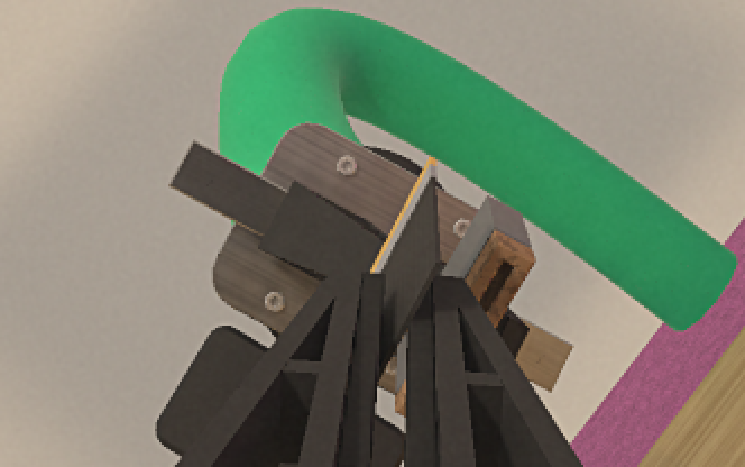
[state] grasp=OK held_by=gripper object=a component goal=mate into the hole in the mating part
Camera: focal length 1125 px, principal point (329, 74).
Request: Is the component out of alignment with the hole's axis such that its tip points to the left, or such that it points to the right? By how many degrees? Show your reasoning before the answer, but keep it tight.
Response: Tip at (393, 233)
30 mm back along its center line: (387, 317)
If it were straight, that would be at (387, 317)
The difference has a component of 0.0 px to the left
At about 8.98 px/mm, that's 0.0 / 8.98 = 0.0 mm
Its rear end leans asin(0.0 / 30) = 0° that way
Answer: 0°
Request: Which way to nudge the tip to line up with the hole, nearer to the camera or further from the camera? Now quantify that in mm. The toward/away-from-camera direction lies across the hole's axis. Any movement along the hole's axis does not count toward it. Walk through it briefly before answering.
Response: Tip at (393, 233), hole at (464, 338)
Gap along the axis ≈ 0.1 mm
Pushed straight in, it lands at (393, 233)
Its miss has a component of 106.5 px nearer to the camera
Scale that way ≈ 6.88 px/mm
Offset = 106.5 / 6.88 = 15.5 mm
Answer: 15.5 mm further
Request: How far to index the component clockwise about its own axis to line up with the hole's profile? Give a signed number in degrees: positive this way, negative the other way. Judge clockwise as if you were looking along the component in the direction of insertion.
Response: 2
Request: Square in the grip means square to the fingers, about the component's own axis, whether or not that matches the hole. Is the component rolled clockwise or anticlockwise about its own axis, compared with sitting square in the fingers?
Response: clockwise
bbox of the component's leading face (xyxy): [352, 156, 435, 308]
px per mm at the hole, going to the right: 7.2
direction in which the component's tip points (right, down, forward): [0.08, -0.17, 0.98]
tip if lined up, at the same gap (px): (464, 339)
